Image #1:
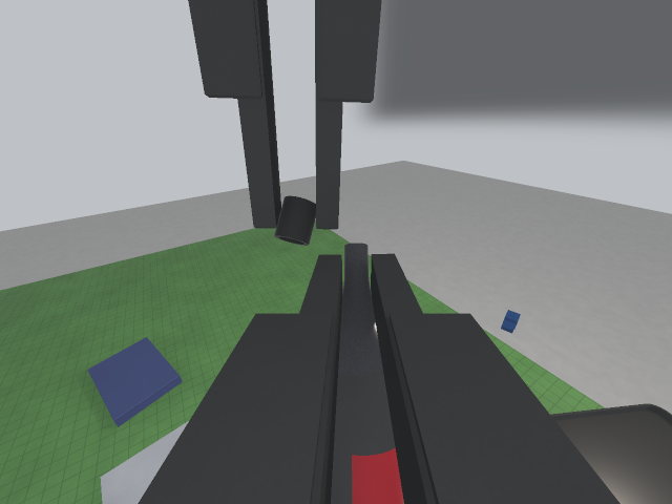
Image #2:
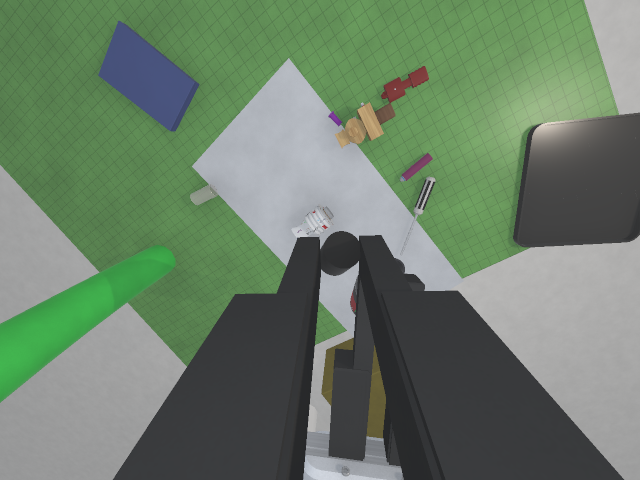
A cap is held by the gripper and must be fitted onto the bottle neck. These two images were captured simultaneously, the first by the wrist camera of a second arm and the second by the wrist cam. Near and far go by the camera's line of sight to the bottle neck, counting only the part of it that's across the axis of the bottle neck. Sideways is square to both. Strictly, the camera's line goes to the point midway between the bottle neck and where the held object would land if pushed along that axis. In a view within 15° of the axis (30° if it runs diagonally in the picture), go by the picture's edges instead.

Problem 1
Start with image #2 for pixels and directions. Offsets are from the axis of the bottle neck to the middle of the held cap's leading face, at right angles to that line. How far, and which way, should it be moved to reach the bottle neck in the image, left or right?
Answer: 30.0 mm right
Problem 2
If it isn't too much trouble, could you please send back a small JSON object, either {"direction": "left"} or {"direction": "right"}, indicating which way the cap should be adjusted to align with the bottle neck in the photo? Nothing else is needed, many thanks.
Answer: {"direction": "right"}
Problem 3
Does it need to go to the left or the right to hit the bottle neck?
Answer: right
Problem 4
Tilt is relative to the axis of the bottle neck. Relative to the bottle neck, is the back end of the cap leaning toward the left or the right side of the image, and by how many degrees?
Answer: Toward the right side, 13 degrees
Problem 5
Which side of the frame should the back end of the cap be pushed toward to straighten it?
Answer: Left
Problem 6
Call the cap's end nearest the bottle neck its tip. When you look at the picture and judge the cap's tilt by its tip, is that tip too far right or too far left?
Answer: The tip is too far left.
